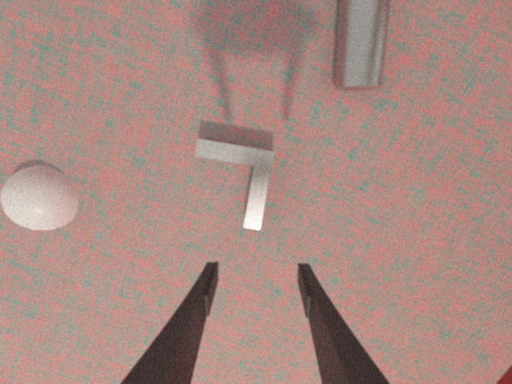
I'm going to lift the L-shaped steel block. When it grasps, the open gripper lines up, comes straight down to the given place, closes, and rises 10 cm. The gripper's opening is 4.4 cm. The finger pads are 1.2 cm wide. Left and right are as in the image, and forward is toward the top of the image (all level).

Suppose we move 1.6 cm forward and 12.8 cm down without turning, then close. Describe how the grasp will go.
It's held firmly, and lifts cleanly.
